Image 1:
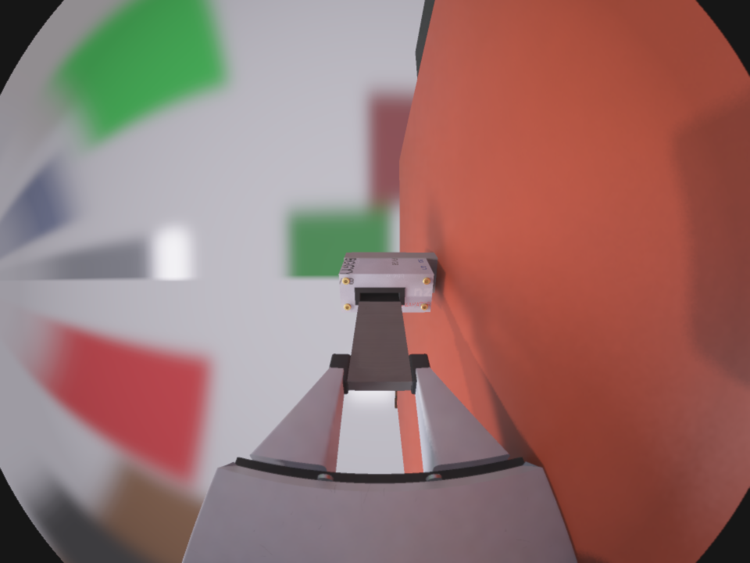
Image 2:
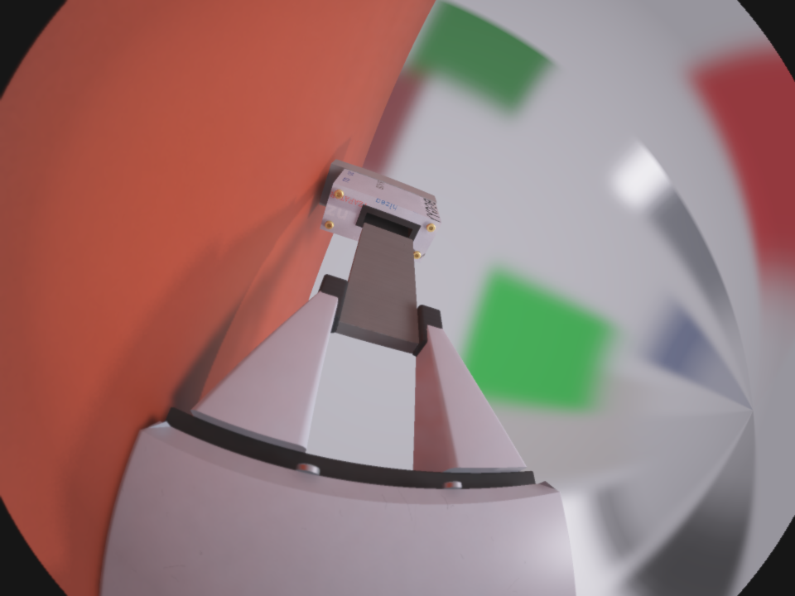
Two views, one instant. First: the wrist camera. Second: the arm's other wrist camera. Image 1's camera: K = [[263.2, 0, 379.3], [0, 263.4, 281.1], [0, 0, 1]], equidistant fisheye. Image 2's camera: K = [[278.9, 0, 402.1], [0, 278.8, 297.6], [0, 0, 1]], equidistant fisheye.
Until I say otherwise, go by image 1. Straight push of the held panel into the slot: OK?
Yes. It's lined up and straight, so guide it straight in.
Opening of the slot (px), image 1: (379, 297)
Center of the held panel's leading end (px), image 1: (379, 305)
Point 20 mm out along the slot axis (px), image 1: (379, 309)
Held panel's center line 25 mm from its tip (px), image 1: (379, 323)
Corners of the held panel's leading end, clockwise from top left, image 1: (358, 301), (400, 301), (400, 309), (359, 309)
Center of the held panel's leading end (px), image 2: (387, 235)
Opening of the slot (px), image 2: (388, 225)
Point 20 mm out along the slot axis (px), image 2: (386, 239)
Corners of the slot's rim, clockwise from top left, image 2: (366, 212), (413, 229), (408, 238), (363, 222)
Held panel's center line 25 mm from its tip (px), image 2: (384, 257)
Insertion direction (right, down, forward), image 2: [0.00, -0.64, 0.77]
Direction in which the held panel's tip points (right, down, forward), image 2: [0.00, -0.64, 0.77]
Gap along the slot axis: 14 mm
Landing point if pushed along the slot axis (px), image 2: (388, 225)
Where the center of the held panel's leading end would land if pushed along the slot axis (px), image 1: (379, 296)
